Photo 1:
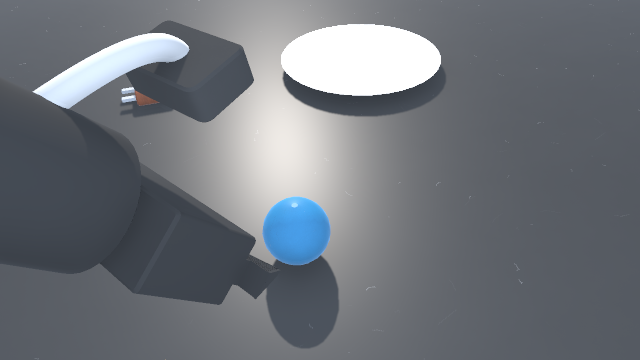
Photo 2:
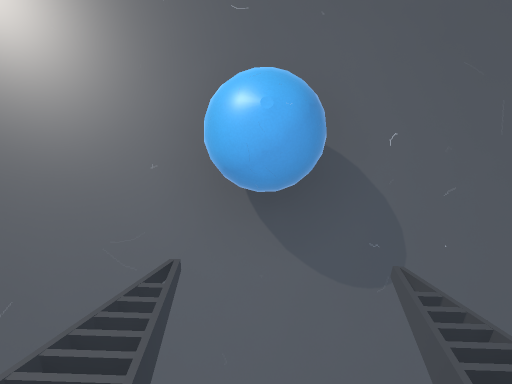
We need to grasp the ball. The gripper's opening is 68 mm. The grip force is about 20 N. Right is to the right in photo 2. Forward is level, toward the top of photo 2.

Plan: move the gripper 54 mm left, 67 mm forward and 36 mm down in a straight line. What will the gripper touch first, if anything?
The ball
